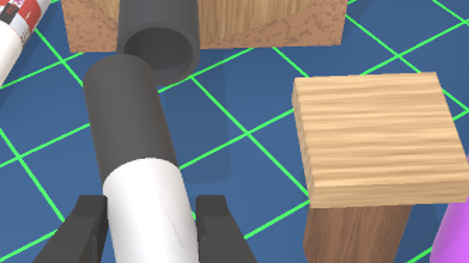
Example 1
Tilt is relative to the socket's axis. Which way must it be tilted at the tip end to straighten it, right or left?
right
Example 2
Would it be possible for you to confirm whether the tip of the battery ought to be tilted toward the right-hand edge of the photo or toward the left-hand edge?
It ought to be tilted toward the right-hand edge.
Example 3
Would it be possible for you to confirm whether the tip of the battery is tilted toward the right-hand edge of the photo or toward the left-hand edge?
It is tilted toward the left-hand edge.
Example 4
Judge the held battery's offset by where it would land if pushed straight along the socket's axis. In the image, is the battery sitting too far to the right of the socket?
No
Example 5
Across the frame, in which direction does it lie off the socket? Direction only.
left
